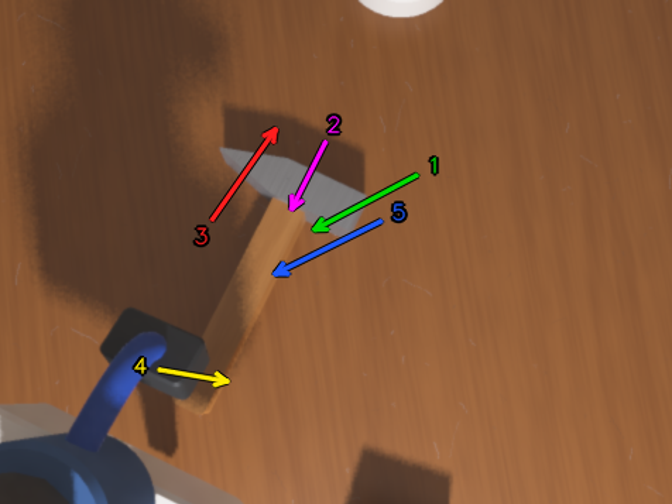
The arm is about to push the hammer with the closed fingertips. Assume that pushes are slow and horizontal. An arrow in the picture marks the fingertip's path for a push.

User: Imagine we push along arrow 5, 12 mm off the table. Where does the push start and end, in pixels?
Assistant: From (380, 221) to (275, 273)

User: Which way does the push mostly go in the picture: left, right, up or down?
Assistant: left

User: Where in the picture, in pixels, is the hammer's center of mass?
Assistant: (297, 203)

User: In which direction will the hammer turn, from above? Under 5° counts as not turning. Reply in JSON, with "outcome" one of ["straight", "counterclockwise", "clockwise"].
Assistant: {"outcome": "clockwise"}
